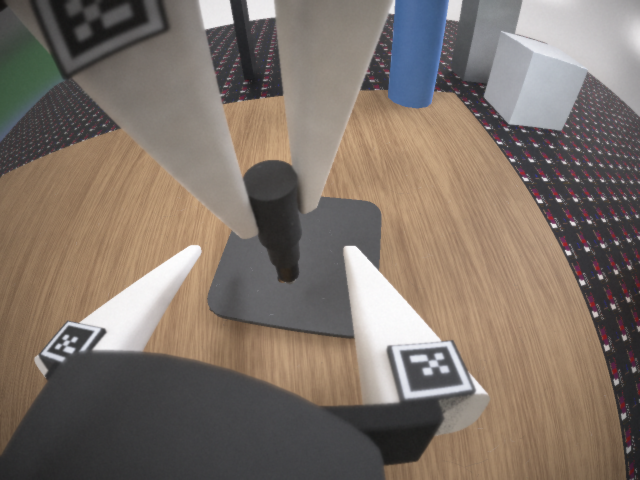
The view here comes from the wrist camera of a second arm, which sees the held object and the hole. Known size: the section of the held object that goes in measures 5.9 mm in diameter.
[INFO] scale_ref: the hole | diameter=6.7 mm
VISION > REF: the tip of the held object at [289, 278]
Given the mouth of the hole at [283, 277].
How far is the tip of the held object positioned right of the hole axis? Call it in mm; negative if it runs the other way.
3
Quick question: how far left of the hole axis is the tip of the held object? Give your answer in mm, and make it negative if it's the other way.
-3
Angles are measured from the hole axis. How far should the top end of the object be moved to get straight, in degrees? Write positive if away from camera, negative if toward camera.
+4.3°
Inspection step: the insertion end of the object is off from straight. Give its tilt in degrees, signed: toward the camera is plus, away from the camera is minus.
-4.3°
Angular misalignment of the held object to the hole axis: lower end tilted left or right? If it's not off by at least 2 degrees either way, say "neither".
neither
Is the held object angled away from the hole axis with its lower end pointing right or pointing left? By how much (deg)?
1.2 degrees left
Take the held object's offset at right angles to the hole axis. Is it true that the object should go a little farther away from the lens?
Yes
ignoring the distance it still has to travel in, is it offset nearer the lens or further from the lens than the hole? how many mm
nearer the lens, 16 mm
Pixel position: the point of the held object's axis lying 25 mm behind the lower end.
[283, 251]
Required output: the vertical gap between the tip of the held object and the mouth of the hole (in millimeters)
25
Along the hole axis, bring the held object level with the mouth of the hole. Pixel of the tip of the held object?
[295, 300]
